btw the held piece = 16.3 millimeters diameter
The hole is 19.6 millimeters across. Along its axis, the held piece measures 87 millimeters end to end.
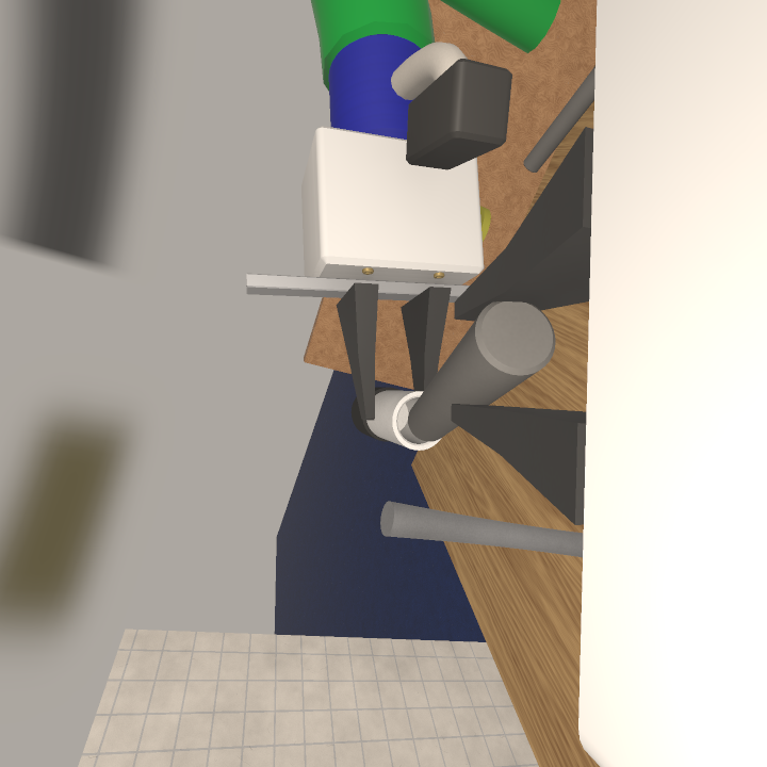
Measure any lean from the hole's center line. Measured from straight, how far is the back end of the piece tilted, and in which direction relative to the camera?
15°, toward the camera

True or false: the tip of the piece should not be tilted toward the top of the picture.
False

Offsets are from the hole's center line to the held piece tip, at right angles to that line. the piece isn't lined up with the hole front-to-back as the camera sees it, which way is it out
forward, toward the camera

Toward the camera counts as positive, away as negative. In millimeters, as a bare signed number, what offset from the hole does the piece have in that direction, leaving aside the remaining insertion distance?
1.9
